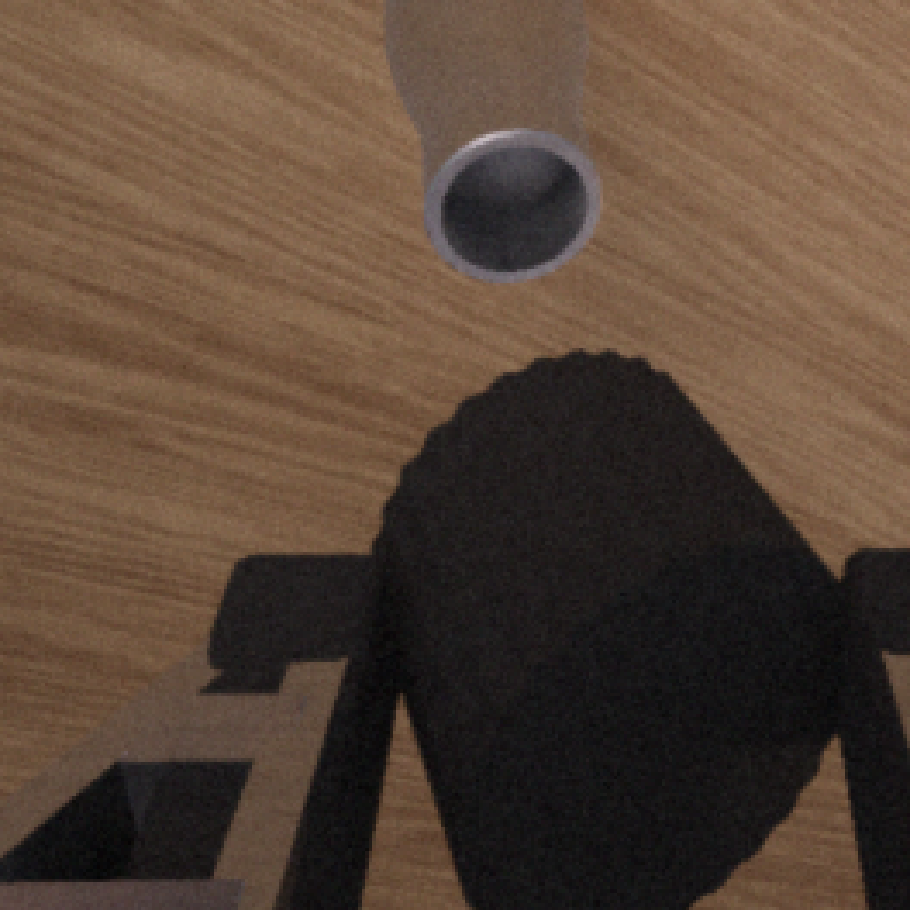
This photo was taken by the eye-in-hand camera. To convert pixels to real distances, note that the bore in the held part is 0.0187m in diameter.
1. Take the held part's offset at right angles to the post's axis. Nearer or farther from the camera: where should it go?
nearer

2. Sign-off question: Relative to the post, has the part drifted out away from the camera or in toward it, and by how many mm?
Out away from the camera, 1.6 mm

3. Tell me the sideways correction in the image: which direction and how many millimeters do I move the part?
Right, 1.1 mm

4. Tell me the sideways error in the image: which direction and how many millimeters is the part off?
Left, 1.1 mm

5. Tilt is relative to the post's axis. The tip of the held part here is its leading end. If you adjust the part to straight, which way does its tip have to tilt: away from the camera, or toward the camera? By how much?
Toward the camera, 5 degrees

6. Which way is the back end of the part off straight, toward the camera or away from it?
Toward the camera, by 5°.

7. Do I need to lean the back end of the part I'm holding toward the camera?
No.

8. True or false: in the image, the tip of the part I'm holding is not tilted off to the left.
False

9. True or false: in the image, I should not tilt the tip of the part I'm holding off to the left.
True

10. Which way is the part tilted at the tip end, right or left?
Left
